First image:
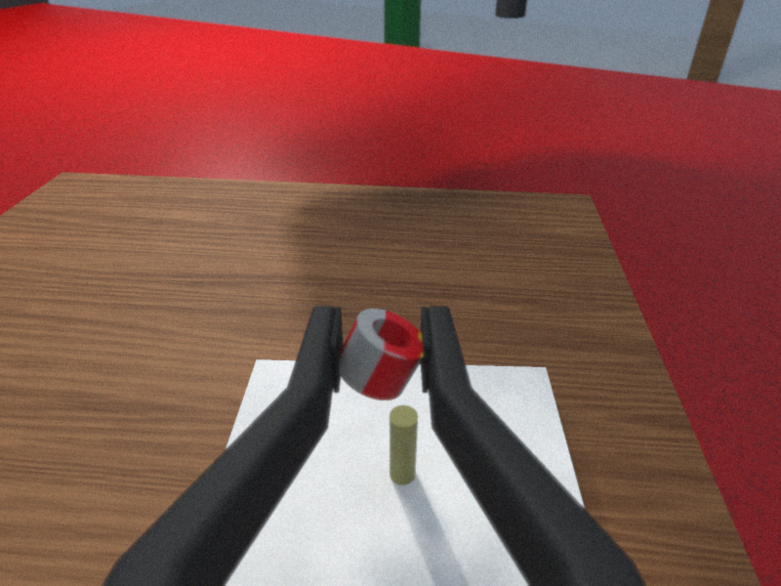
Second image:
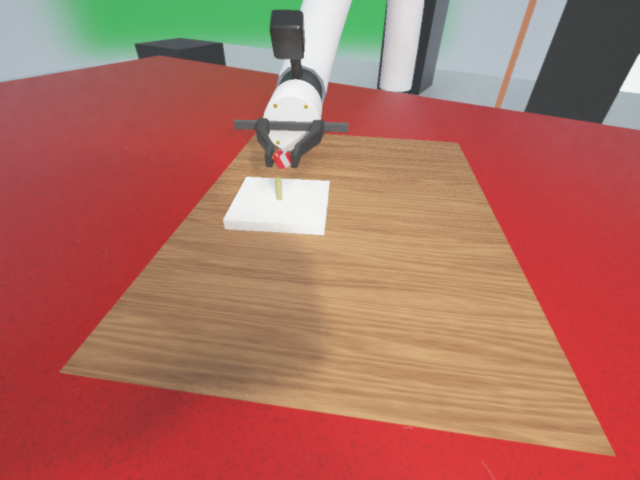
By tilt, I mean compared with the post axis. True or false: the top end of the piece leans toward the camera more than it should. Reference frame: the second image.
True
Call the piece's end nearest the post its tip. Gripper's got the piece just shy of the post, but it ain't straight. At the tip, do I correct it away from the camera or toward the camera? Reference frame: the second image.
Toward
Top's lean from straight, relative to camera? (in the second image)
2.3° toward the camera.
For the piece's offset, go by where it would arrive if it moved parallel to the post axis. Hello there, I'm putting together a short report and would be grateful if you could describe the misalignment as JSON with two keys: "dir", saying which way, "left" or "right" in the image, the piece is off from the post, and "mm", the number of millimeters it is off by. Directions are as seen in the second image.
{"dir": "right", "mm": 8.0}
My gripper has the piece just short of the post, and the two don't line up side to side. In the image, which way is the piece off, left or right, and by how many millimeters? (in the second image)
Right, 8.0 mm
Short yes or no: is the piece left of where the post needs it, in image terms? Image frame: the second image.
No
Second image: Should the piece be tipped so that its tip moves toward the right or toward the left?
Its tip should move toward the left.
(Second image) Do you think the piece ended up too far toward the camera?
No
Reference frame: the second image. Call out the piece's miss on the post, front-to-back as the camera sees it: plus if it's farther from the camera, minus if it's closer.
+0.6 mm
